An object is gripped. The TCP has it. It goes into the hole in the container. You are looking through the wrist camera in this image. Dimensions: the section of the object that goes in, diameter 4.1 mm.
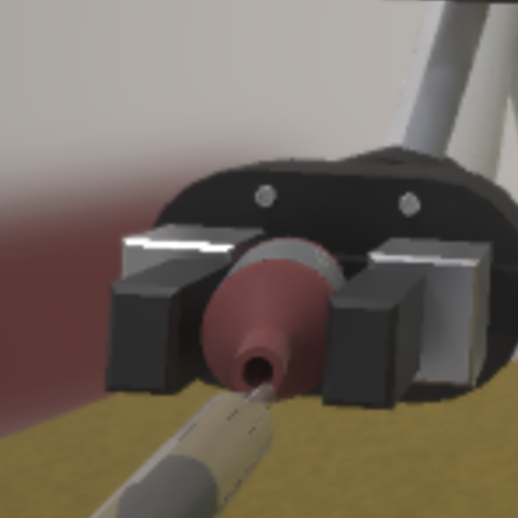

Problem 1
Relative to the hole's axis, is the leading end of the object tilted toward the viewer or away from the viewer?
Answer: Toward
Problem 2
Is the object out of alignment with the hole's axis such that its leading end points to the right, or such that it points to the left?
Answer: Right
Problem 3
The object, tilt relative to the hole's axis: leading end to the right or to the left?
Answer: Right
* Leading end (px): (266, 394)
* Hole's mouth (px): (257, 372)
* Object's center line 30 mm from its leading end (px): (198, 472)
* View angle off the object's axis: 24°
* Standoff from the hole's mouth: 9.1 mm
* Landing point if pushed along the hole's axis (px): (271, 378)
